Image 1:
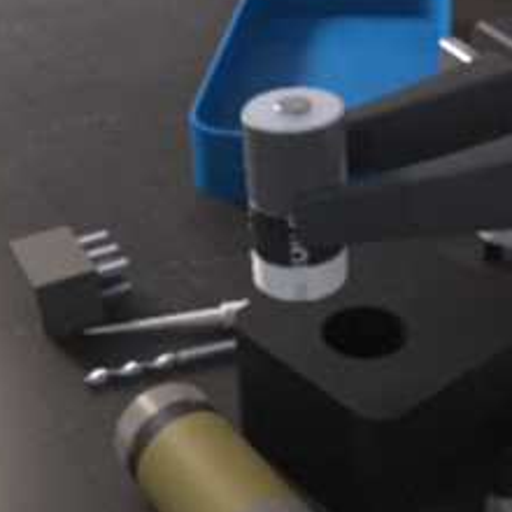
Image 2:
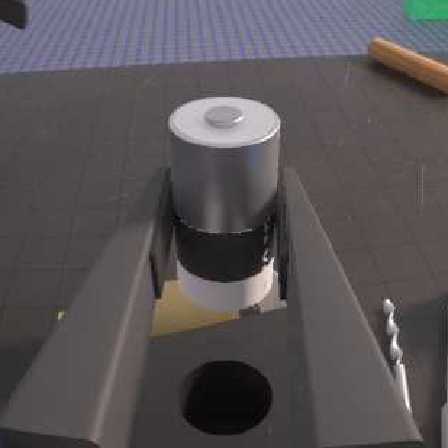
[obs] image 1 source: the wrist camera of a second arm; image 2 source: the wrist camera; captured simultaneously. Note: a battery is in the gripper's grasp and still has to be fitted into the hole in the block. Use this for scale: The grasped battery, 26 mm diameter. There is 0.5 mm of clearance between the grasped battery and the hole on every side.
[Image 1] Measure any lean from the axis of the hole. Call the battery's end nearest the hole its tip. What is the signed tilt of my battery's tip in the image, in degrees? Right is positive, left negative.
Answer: 2°
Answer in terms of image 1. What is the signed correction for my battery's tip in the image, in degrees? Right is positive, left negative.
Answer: -2°
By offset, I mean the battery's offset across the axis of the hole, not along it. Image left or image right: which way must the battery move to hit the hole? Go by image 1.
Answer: Image right
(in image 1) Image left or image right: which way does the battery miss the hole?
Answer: Image left
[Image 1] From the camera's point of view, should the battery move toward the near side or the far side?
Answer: Toward the far side.
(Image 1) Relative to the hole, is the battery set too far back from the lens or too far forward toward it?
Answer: Too far forward toward the lens, 9.2 mm.
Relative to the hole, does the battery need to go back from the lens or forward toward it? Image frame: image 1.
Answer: Back from the lens, 9.2 mm.
